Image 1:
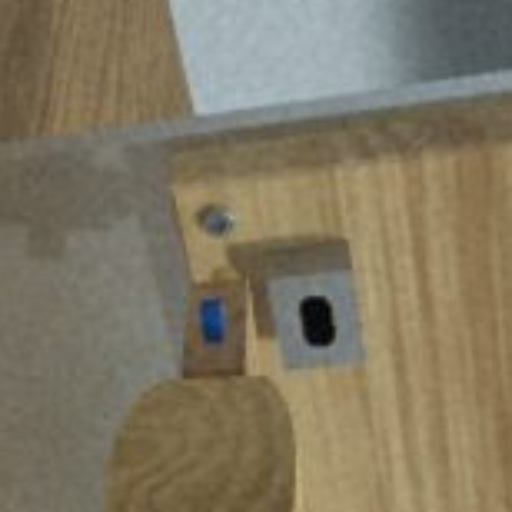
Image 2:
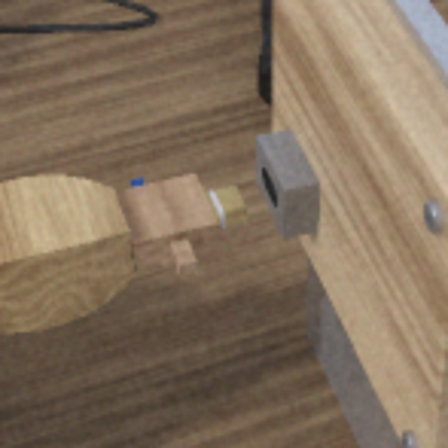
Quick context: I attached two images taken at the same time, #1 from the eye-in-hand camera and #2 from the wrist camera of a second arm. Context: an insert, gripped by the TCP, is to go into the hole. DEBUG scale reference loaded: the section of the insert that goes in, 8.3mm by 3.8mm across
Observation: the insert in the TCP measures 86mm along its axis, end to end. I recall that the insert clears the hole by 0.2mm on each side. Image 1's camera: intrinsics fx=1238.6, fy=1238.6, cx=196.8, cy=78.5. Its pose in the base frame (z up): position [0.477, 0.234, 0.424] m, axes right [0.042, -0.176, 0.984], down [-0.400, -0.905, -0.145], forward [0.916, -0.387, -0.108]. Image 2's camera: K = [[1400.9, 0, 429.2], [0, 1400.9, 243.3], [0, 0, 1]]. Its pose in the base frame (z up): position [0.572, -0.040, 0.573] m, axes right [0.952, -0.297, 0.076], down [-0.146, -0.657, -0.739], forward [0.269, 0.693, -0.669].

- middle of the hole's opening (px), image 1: (317, 321)
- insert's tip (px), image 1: (227, 291)
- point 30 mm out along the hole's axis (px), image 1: (333, 503)
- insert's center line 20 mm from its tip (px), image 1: (220, 407)
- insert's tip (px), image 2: (241, 203)
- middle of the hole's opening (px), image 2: (269, 187)
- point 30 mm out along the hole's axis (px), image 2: (95, 222)
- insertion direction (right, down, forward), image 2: [0.92, -0.20, 0.33]
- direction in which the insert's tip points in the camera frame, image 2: [0.92, -0.24, 0.31]
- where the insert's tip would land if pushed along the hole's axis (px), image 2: (255, 200)
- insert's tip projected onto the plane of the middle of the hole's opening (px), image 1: (227, 278)
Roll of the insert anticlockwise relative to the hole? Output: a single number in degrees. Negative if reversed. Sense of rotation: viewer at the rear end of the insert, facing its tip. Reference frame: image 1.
-3.1
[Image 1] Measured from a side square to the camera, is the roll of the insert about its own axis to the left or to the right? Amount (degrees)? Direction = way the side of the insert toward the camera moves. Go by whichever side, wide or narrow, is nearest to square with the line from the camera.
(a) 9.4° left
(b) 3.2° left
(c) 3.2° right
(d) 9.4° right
a
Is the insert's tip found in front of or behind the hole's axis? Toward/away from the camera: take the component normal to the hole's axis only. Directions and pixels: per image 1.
in front
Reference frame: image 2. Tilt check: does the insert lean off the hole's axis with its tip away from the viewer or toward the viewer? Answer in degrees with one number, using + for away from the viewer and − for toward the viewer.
-0.9
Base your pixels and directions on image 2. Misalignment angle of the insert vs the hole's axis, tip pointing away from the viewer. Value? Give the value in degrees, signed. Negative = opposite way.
-0.9
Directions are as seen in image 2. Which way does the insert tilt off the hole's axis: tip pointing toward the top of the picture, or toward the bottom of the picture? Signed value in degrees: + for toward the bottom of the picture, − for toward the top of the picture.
-2.1
